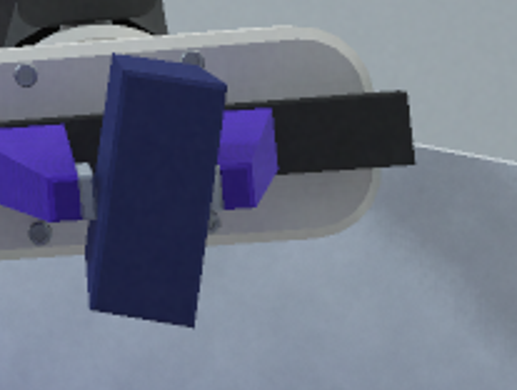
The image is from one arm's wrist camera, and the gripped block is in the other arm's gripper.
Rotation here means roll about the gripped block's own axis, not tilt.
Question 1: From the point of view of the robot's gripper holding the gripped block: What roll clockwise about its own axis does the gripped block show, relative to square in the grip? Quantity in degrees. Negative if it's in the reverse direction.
-13
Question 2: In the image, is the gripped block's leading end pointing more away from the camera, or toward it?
Toward
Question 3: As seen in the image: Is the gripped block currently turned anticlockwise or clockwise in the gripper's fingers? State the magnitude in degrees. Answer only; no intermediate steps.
Clockwise, 13°
